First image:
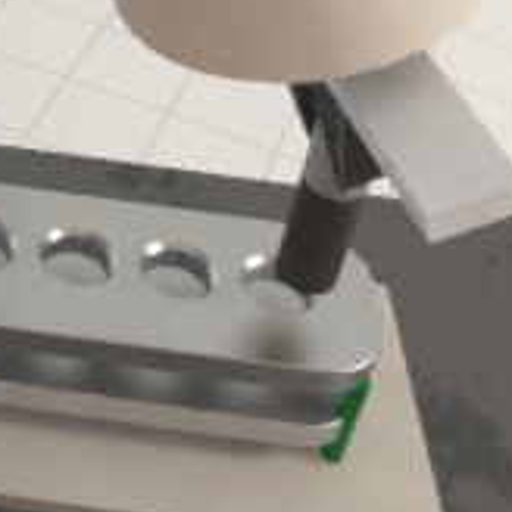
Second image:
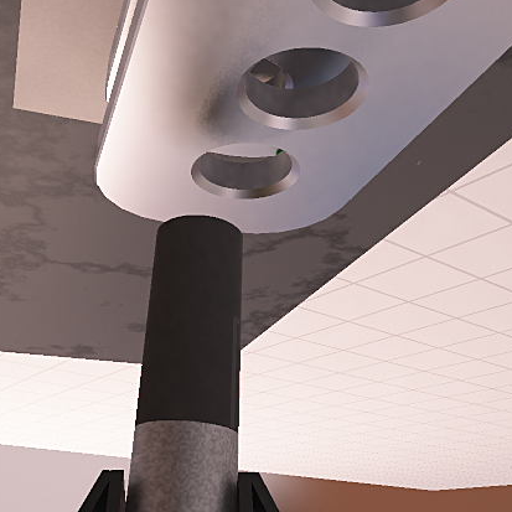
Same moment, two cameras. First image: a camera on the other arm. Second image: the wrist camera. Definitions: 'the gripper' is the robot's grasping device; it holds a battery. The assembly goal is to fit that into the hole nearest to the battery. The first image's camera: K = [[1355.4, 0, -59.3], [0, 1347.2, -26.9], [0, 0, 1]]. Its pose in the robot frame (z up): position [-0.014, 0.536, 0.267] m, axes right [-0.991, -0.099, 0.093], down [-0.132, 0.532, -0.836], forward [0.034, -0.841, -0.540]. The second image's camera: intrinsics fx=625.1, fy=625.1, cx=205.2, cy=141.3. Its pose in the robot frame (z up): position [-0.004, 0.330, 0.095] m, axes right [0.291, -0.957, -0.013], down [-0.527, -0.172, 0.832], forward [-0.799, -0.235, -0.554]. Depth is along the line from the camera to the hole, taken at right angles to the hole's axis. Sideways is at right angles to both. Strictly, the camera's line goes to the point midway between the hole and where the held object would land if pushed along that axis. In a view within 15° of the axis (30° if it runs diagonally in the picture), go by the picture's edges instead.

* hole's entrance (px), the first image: (279, 284)
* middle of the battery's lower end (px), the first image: (305, 272)
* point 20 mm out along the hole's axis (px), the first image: (298, 222)
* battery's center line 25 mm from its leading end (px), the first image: (330, 194)
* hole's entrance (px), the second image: (245, 173)
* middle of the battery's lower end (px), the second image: (199, 234)
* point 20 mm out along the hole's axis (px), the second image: (248, 282)
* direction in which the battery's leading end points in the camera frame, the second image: [0.06, -0.80, 0.59]
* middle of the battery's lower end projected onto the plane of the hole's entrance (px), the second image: (201, 173)
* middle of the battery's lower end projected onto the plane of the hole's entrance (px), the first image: (293, 308)
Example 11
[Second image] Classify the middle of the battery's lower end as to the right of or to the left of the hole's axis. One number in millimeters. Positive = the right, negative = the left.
-8
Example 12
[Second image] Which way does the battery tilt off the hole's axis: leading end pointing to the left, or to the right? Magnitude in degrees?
right, 2 deg
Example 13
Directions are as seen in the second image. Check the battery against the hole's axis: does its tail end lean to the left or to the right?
left
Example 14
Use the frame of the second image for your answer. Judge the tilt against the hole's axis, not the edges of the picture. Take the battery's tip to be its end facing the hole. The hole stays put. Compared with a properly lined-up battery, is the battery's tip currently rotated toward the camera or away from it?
The tip is rotated 3° away from the camera.
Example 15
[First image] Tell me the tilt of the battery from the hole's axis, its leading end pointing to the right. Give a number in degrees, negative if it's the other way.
1
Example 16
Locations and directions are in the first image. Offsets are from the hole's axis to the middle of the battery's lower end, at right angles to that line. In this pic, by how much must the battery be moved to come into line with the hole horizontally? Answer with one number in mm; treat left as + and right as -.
+5 mm
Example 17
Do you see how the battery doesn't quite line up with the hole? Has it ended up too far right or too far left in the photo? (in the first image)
It's ended up too far right.
